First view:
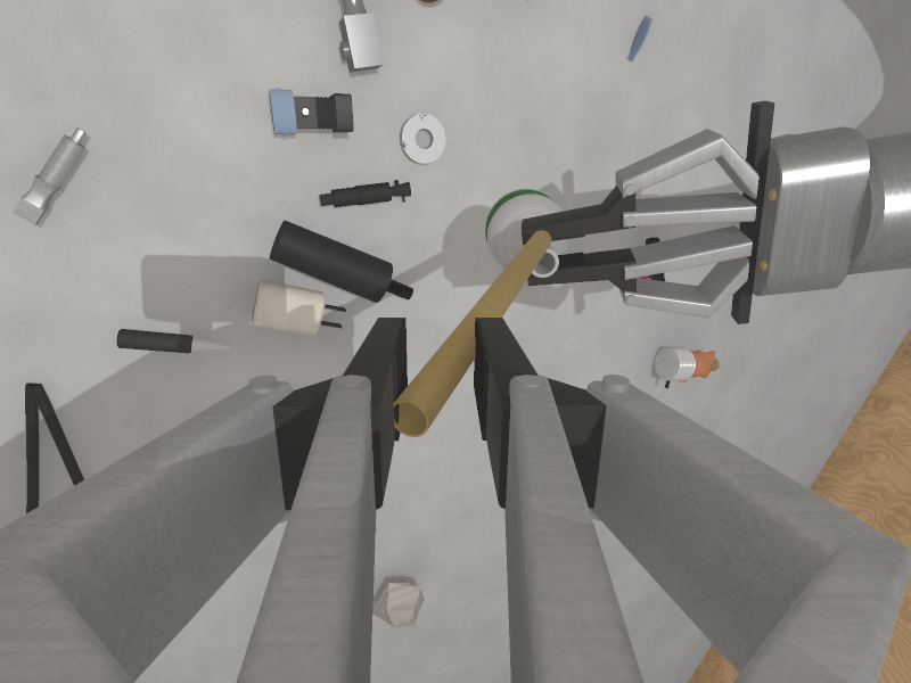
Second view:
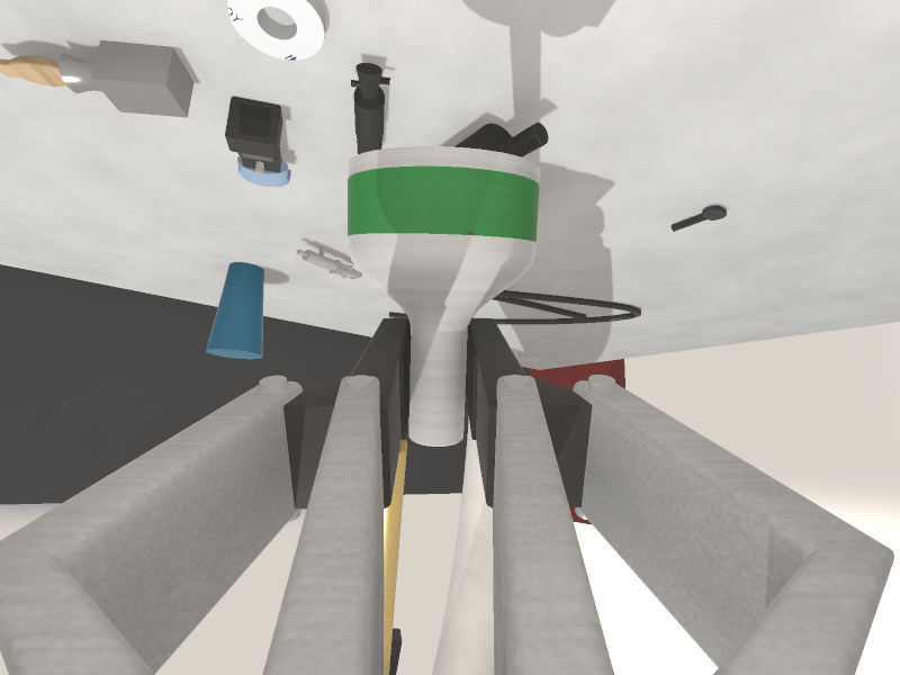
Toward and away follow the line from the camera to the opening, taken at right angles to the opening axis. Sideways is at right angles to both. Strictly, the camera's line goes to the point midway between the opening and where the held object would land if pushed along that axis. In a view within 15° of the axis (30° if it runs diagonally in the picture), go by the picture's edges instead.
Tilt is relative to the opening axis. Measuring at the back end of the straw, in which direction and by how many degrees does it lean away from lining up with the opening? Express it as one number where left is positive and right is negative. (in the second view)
+3°
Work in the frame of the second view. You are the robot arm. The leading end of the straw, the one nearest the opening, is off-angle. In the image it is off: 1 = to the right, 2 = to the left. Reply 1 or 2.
1
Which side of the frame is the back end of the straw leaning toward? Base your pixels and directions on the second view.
Left
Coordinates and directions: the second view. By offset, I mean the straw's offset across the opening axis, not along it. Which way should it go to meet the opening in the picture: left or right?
Right
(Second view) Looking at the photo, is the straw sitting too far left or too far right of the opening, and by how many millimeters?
Too far left, 13 mm
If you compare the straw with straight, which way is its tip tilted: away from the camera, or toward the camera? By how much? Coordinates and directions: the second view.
Toward the camera, 21 degrees
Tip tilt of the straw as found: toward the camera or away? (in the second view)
As found, the tip is tilted 21° toward the camera.
